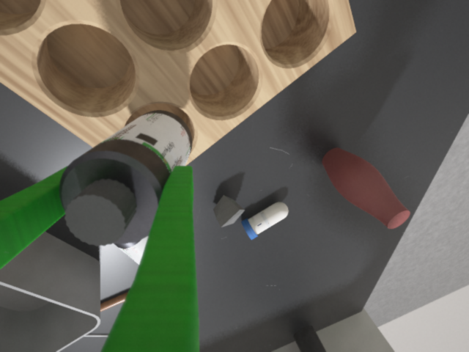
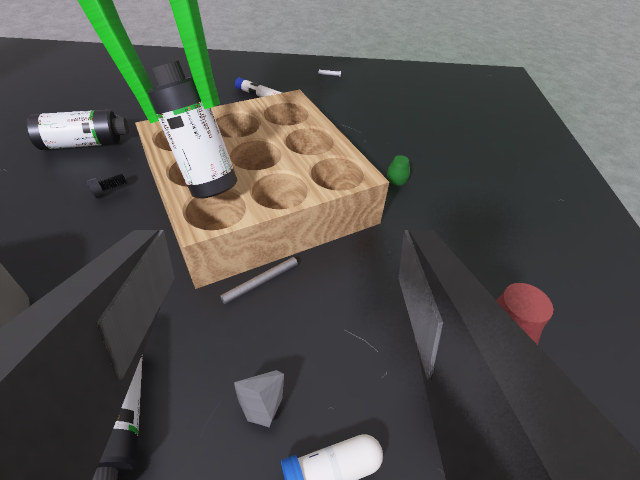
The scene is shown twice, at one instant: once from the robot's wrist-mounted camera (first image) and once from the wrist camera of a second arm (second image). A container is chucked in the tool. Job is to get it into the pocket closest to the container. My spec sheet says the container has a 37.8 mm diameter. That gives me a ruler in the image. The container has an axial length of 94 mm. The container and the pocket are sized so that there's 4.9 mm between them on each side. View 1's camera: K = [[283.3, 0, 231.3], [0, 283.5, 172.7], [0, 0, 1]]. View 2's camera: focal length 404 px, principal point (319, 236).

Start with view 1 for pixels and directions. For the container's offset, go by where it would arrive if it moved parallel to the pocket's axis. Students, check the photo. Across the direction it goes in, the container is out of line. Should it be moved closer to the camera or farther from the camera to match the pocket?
Farther
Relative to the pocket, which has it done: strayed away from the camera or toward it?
toward
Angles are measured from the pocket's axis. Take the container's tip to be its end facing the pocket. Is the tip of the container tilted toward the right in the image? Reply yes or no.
yes
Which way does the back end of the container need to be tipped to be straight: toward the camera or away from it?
The back end needs to be tipped away from the camera.
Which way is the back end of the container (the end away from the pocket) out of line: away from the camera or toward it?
Toward it
